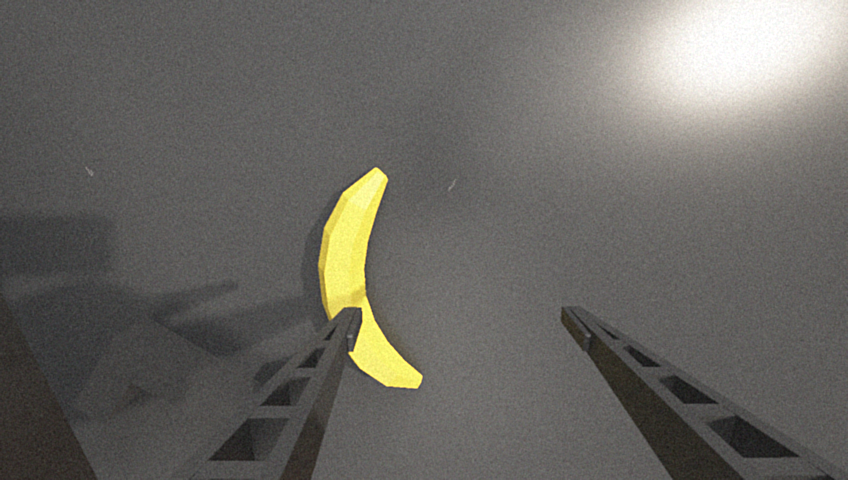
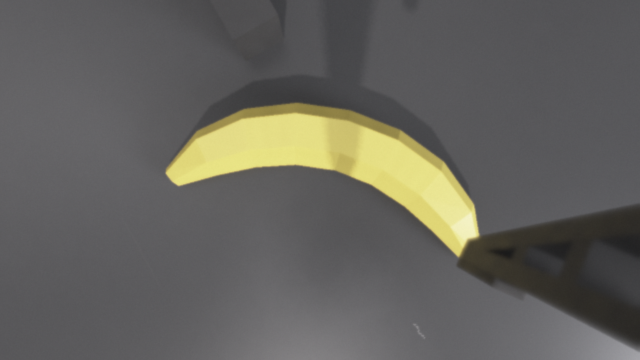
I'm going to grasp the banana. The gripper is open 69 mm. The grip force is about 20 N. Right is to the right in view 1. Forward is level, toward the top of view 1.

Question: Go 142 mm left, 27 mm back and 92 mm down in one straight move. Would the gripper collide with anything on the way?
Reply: No.
